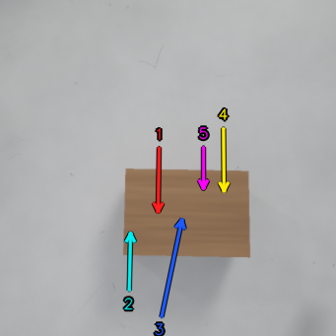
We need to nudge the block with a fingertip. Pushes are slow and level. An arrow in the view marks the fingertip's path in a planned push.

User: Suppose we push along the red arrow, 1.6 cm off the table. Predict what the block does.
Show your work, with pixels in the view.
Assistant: The push goes from (159, 147) to (158, 211).
In the view, it goes mostly down.
The center of mass is at (183, 215).
The push's line passes left of the center of mass.
Pushing down, left of the center of mass, turns it counterclockwise.
Answer: It slides, and turns counterclockwise by about 30° (seen from above).
